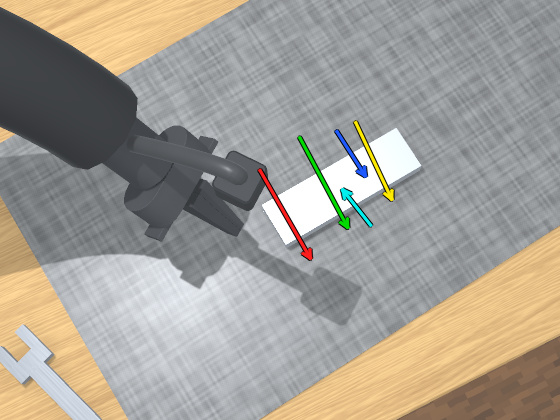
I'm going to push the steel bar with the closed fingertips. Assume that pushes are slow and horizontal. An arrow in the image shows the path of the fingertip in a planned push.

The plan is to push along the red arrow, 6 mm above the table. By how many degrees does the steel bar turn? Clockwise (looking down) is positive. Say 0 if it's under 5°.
-40

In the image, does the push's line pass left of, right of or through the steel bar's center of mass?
Left of it
